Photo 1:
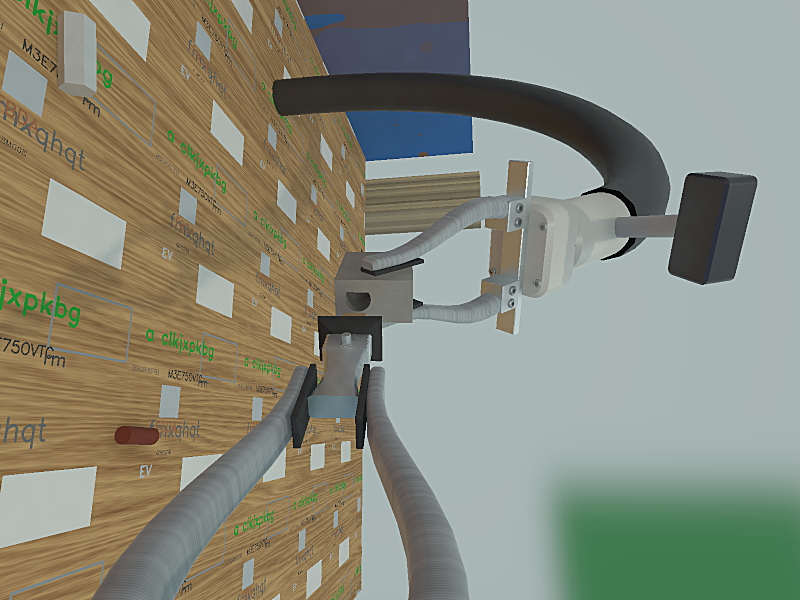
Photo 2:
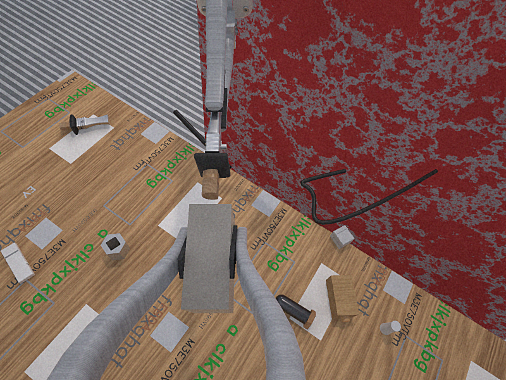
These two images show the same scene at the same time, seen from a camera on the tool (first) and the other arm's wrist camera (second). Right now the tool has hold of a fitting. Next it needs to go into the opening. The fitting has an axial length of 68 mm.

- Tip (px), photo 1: [355, 319]
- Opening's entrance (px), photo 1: [357, 299]
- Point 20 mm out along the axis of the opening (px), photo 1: [353, 316]
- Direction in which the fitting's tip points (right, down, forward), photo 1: [0.01, -0.36, 0.93]
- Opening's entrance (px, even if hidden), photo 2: [217, 219]
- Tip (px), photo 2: [211, 196]
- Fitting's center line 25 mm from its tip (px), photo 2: [213, 156]
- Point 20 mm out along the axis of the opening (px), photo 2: [219, 186]
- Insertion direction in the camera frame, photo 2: [0.00, 0.93, -0.38]
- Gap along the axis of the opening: 13.8 mm
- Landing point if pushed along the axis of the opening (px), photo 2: [210, 219]
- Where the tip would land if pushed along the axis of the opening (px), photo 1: [357, 308]
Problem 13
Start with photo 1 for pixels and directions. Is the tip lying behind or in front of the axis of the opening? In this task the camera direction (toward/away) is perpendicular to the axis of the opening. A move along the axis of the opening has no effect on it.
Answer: Behind
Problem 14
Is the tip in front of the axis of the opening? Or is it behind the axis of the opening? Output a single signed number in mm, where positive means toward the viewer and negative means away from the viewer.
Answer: -4.0
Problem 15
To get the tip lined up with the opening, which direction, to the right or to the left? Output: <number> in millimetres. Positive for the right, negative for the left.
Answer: -1.0
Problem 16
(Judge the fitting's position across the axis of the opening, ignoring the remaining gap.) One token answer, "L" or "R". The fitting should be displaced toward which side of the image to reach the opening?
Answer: L
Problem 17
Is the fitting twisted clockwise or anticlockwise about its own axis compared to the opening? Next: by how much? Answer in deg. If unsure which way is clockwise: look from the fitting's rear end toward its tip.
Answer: 0.0°
